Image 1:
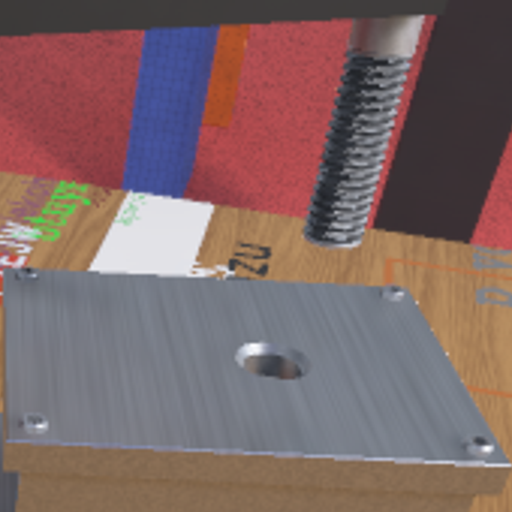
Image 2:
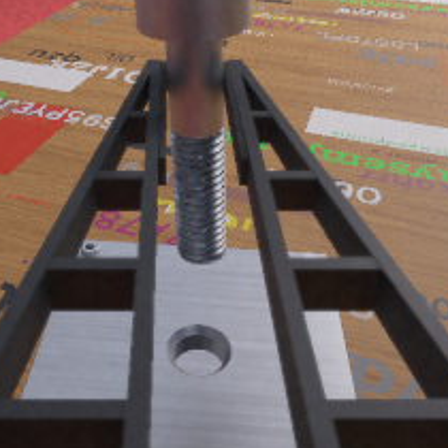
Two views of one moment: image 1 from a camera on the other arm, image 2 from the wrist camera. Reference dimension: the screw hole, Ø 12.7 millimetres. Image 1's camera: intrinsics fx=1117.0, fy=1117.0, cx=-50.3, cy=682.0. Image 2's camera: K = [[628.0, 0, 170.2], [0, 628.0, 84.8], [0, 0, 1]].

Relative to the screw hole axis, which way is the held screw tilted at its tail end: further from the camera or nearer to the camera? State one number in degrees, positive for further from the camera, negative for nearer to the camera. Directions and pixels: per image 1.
3
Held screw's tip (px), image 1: [331, 238]
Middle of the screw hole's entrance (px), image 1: [273, 360]
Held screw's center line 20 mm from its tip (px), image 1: [359, 130]
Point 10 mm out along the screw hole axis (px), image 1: [284, 316]
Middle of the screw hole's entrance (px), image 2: [199, 349]
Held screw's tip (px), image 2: [201, 249]
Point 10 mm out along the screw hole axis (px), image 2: [199, 318]
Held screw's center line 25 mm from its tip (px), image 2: [198, 158]
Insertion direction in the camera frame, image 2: [0.00, 0.91, 0.41]
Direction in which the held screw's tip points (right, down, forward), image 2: [0.05, 0.91, 0.41]
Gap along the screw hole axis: 26.6 mm
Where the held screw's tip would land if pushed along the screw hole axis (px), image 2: [199, 333]
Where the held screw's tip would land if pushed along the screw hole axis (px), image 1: [296, 361]
